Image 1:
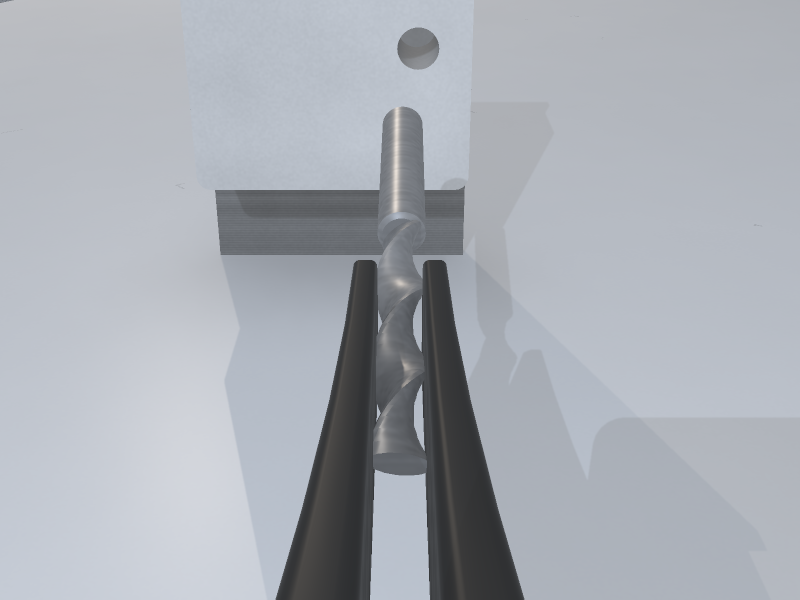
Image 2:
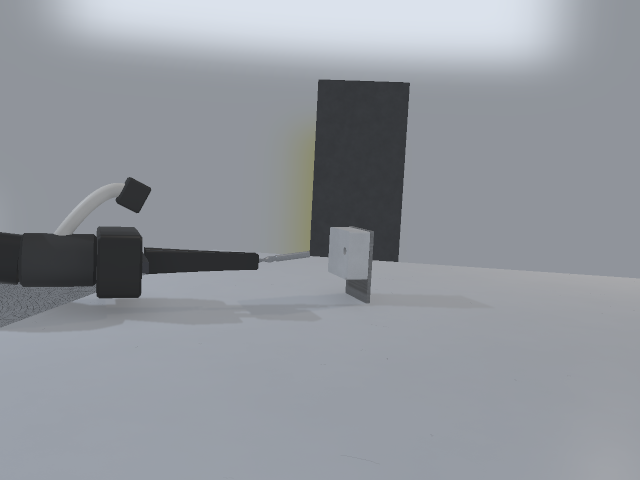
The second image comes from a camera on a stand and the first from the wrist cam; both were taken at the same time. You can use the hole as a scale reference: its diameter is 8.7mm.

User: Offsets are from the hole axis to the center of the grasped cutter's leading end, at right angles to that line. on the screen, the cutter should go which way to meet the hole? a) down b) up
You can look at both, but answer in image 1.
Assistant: b
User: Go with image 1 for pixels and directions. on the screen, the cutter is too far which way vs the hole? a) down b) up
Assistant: a
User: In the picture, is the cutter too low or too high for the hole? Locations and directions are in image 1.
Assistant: It's too low in the picture.
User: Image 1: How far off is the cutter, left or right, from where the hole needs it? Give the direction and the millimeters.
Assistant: 3.3 mm left
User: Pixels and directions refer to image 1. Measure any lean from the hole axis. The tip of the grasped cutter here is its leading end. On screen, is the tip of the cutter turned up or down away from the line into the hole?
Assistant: up
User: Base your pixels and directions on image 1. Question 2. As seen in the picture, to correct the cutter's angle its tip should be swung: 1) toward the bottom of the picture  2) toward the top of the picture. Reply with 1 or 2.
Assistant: 1
